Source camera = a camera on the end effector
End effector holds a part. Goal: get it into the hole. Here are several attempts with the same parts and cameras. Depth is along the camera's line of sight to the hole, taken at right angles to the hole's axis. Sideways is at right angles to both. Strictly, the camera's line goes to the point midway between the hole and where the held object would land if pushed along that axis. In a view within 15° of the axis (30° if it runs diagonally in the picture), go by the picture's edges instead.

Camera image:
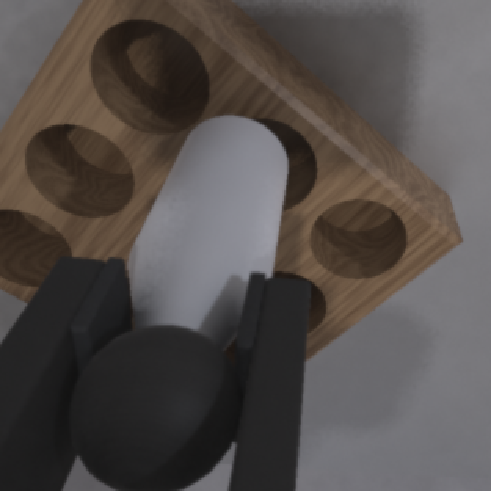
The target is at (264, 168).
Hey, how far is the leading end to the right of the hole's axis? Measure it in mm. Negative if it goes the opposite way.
-6.3
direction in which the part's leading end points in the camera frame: [-0.01, -0.59, 0.81]

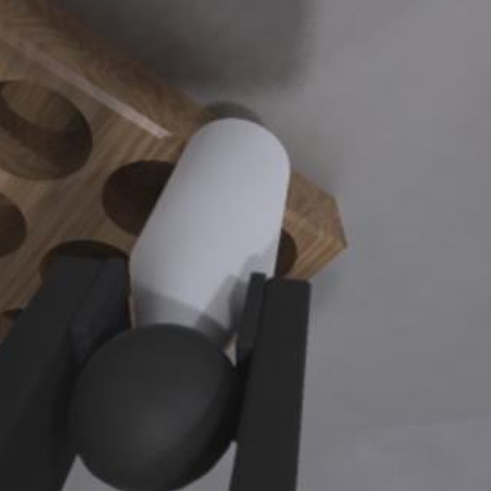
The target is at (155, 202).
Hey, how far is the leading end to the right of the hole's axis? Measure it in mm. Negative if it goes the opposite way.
18.0
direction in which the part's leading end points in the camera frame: [0.00, -0.57, 0.82]

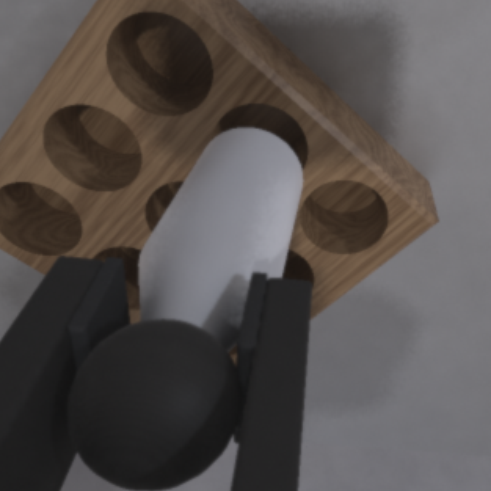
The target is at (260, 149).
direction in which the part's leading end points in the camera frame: [0.05, -0.54, 0.84]

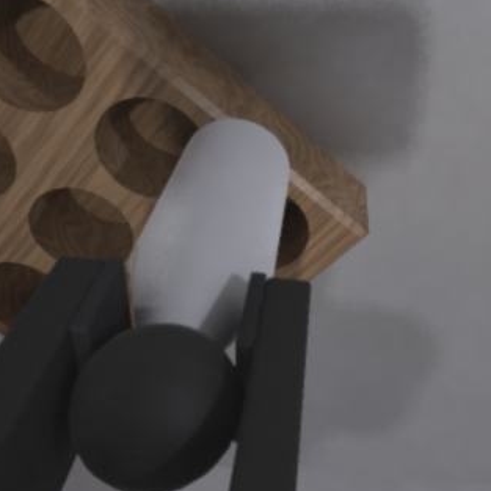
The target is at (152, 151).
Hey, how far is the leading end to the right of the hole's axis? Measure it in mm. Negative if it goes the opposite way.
17.7
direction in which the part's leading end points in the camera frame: [0.00, -0.57, 0.82]

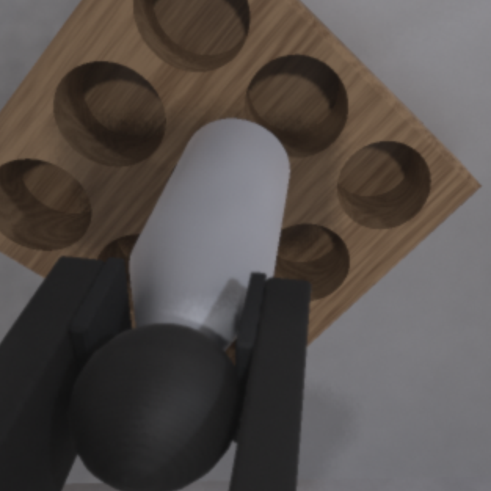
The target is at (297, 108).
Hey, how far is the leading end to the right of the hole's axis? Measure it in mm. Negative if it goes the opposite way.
-13.1
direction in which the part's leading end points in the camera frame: [0.00, -0.57, 0.82]

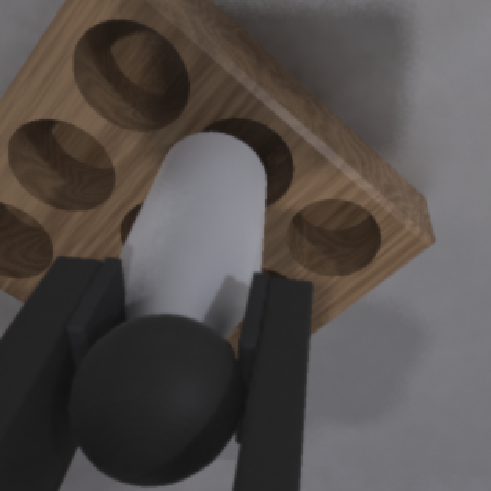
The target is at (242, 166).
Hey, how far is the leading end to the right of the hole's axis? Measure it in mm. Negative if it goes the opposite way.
-4.8
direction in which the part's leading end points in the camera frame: [-0.09, -0.51, 0.86]

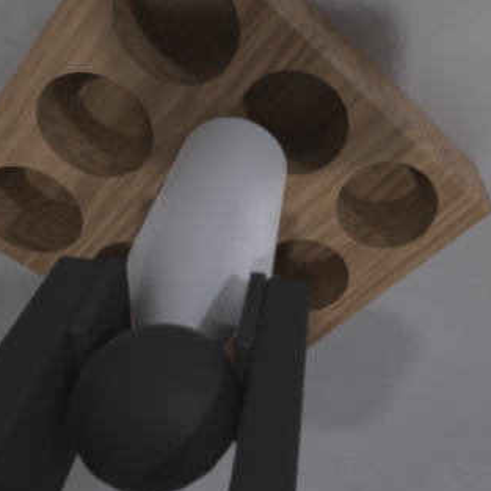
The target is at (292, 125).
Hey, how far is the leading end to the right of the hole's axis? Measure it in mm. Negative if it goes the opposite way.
-10.2
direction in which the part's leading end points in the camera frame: [-0.01, -0.58, 0.82]

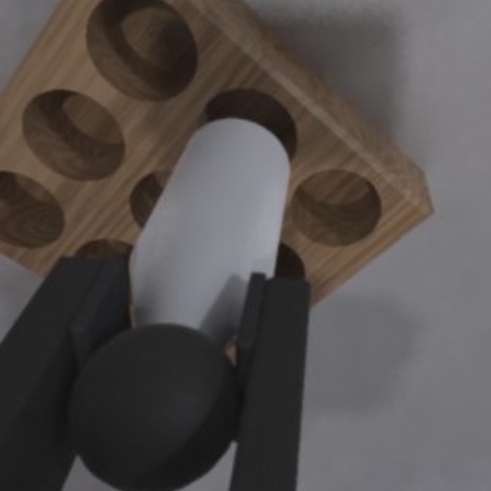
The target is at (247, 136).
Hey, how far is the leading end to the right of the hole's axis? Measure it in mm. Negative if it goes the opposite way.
0.0
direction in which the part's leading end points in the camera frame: [0.00, -0.57, 0.82]
